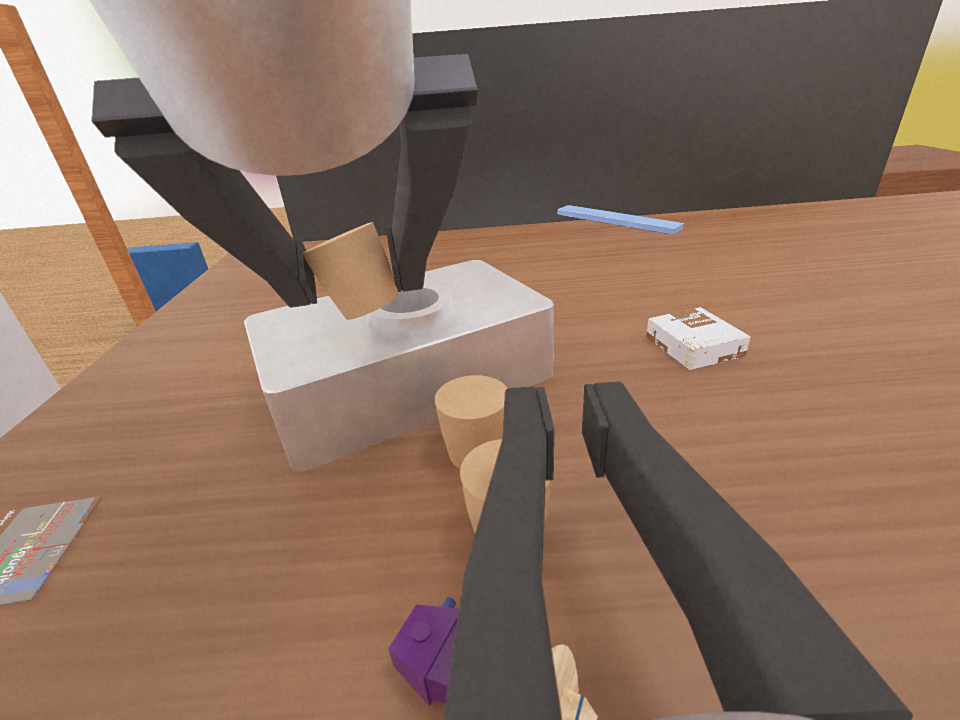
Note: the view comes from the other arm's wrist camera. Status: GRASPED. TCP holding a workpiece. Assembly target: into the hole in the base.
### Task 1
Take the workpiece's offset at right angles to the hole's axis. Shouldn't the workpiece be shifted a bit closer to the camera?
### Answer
No

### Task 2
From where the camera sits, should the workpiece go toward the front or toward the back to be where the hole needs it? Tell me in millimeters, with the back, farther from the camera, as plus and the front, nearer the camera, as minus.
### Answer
+24.3 mm

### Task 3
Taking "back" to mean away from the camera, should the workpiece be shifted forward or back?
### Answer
back

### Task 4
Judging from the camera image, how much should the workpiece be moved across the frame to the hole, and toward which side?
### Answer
16.8 mm toward the right

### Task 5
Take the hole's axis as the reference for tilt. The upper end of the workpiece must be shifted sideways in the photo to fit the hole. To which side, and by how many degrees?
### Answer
Right, 15.8°

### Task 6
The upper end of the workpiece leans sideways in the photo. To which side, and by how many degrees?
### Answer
Left, 15.8°

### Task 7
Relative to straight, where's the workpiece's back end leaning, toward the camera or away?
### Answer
It's leaning away from the camera.

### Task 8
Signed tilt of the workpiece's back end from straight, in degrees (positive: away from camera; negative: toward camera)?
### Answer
+12.1°
